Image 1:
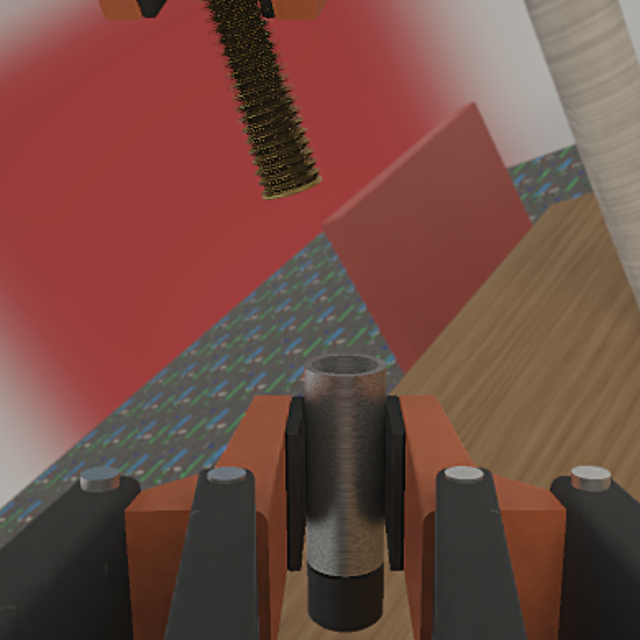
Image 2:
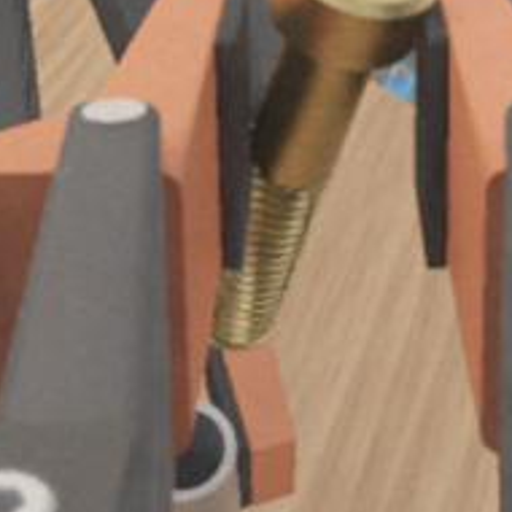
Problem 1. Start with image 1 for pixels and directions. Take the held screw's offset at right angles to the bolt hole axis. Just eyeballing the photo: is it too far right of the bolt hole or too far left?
It's too far left.
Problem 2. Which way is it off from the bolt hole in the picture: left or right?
Left
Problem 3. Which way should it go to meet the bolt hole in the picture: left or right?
Right
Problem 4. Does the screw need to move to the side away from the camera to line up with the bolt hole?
Yes
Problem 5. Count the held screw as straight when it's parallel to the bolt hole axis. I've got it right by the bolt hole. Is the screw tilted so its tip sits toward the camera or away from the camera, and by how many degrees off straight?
Tip away from the camera, 5°
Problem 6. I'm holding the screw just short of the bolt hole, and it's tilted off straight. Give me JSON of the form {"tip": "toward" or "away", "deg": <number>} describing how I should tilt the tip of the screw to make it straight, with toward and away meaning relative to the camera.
{"tip": "toward", "deg": 5}
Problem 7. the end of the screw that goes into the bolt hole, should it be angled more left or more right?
left
